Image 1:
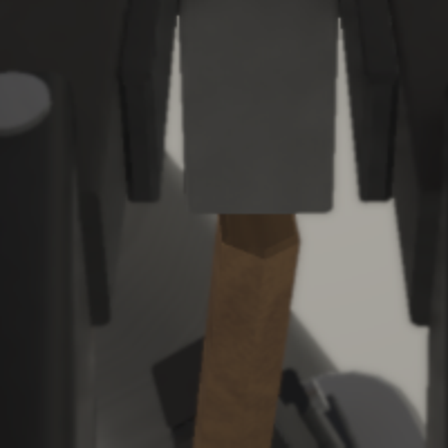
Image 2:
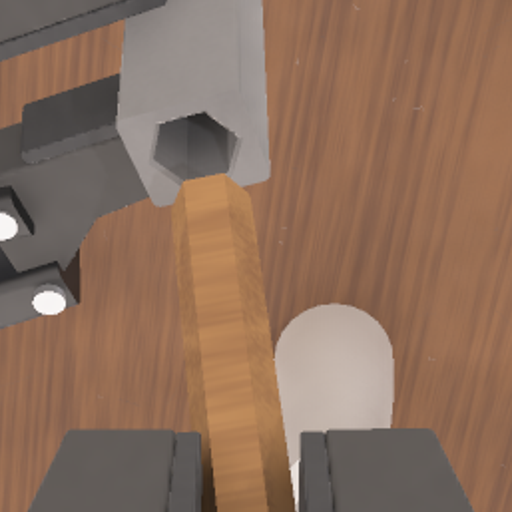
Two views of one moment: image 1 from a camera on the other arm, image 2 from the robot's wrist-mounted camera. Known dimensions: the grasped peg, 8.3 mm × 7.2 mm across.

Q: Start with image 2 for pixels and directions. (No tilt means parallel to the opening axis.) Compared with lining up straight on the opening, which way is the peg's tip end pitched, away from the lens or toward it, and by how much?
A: Toward the lens, 4.1°
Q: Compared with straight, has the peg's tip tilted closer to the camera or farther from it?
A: Closer to the camera.
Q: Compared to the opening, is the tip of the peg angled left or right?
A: Left.
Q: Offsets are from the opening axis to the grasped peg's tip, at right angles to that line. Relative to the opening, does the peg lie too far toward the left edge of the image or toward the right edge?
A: It lies too far toward the right edge.
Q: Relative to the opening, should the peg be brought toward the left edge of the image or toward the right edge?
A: It should be brought toward the left edge.
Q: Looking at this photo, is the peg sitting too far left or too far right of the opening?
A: It's sitting too far right.
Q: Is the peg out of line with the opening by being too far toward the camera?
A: Yes
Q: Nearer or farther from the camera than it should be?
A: nearer
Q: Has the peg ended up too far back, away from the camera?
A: No
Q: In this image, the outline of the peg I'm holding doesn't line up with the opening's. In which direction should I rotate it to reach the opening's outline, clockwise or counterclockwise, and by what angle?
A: Counterclockwise, 7.2°.
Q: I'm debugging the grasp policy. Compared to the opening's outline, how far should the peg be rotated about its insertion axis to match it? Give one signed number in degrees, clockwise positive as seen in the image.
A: -7.2°
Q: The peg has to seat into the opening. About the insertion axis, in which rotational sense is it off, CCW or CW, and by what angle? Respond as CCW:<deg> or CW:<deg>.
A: CW:7.2
